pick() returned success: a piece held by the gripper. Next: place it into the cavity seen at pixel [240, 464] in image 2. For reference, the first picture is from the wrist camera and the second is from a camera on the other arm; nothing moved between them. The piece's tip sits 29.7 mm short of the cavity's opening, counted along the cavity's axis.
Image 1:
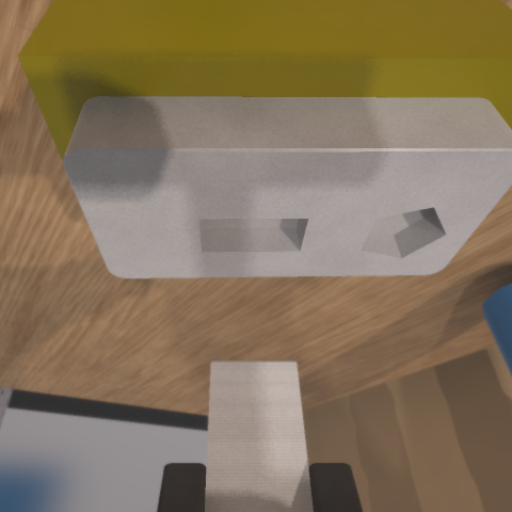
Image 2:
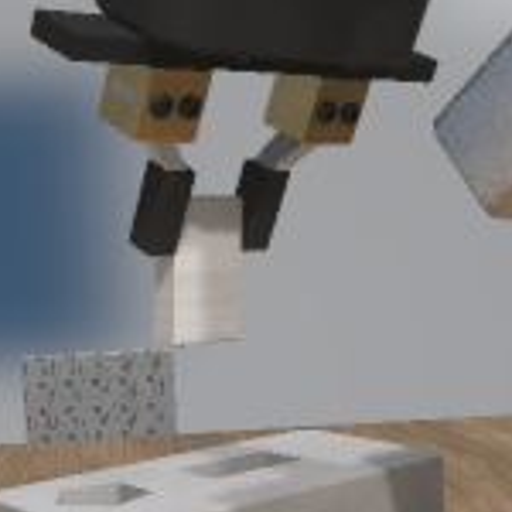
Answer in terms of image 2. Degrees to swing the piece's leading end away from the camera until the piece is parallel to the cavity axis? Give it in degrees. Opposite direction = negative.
-2.4
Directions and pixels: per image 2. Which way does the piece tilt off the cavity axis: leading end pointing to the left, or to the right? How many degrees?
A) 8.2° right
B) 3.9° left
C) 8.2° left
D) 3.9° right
B
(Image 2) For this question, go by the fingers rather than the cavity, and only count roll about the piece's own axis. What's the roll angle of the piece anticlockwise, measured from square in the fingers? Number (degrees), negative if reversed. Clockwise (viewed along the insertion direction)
0.0
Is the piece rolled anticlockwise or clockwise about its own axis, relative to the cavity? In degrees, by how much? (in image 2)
anticlockwise, 1.1°
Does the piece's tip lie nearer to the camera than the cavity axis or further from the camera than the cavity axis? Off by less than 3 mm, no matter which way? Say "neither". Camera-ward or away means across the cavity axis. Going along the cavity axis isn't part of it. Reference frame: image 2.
further
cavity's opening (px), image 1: (252, 236)
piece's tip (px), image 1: (253, 366)
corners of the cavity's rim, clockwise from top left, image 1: (199, 219), (308, 218), (300, 251), (201, 252)
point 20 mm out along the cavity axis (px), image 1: (257, 302)
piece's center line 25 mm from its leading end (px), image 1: (256, 480)
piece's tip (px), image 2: (196, 341)
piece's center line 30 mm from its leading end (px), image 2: (199, 223)
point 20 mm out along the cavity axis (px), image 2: (237, 385)
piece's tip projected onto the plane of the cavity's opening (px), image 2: (201, 454)
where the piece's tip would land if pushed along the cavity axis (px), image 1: (247, 268)
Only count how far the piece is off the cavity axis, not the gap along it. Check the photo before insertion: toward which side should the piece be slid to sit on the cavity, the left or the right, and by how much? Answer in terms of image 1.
The right, 1.9 mm
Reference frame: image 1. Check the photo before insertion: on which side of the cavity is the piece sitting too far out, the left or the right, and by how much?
The left, 1.9 mm
